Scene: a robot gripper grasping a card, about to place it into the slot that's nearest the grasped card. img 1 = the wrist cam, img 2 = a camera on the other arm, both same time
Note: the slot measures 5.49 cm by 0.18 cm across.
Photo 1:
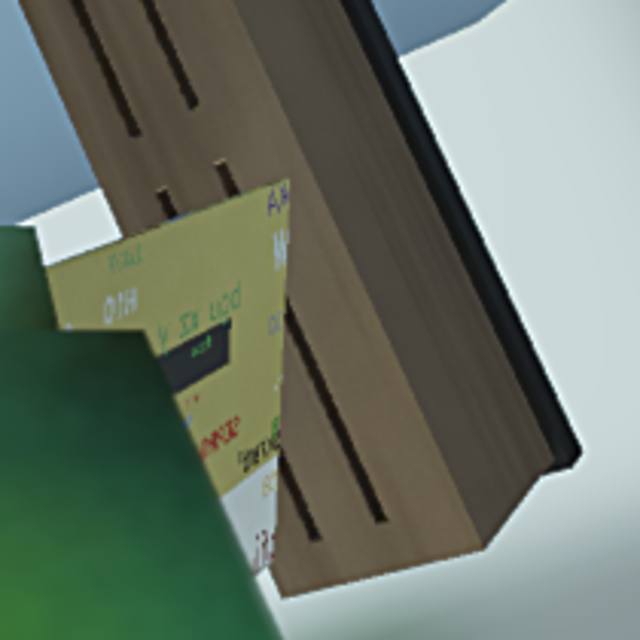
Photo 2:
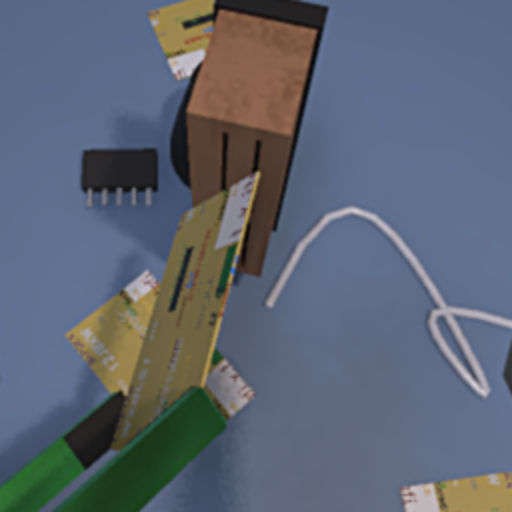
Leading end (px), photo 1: x=278, y=374
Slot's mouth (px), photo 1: x=299, y=340
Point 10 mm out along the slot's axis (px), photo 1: x=271, y=357
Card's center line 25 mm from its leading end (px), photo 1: x=197, y=427
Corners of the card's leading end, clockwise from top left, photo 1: x=283, y=188, x=290, y=188, x=274, y=551, x=268, y=550
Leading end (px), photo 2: x=217, y=195
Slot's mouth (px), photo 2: x=223, y=174
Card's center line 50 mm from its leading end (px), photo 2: x=176, y=336
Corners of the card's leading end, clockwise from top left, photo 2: x=183, y=213, x=255, y=172, x=257, y=173, x=185, y=214
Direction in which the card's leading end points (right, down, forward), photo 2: [0.25, -0.90, 0.37]
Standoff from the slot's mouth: 9.7 mm
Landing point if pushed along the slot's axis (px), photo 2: x=224, y=170
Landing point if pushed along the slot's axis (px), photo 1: x=305, y=356
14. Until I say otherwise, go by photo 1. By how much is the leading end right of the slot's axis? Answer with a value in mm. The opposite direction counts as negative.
1.1
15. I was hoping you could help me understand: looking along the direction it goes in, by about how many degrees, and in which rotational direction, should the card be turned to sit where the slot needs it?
29° counterclockwise
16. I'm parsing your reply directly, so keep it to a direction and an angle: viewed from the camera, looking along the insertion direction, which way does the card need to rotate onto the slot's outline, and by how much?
counterclockwise 29°
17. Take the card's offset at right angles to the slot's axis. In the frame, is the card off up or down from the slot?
down
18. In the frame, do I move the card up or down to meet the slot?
up
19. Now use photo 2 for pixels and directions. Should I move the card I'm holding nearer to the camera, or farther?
I should move it farther.
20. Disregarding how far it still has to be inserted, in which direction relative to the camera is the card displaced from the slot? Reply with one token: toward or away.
toward
